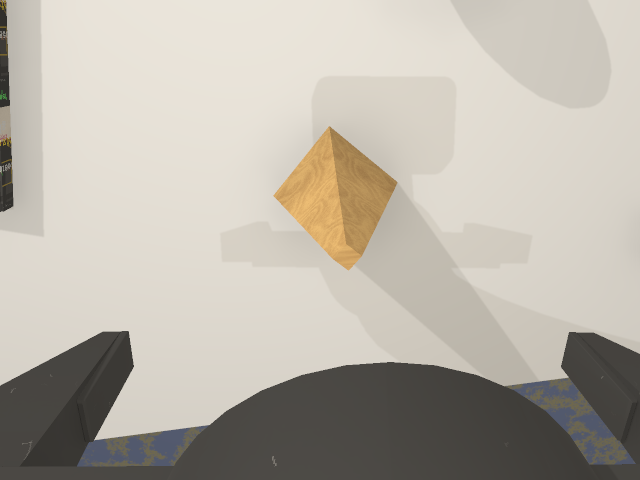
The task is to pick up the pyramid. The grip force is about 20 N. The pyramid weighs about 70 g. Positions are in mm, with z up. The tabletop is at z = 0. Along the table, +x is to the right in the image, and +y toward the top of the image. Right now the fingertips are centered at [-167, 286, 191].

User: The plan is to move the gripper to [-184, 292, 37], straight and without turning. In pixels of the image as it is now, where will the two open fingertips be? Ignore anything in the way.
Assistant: [197, 168] and [393, 170]

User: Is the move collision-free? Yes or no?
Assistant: No
